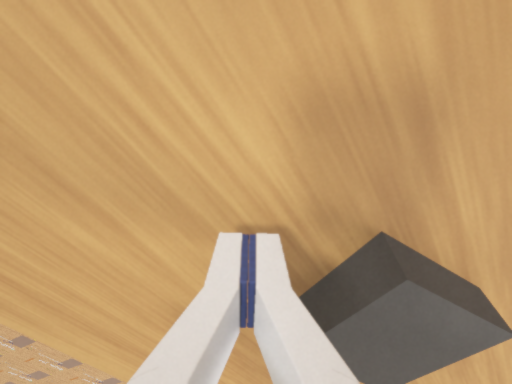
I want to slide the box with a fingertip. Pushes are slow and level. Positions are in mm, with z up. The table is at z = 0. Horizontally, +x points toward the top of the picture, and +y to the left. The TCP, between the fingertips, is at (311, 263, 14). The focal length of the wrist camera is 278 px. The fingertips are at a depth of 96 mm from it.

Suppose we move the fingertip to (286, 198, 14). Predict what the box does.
It slides, and turns clockwise by about 30° (seen from above).

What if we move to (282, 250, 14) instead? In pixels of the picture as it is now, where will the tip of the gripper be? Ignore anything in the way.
(281, 305)

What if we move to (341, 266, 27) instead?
(233, 215)

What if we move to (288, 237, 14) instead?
(316, 297)

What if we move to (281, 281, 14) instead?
(205, 308)
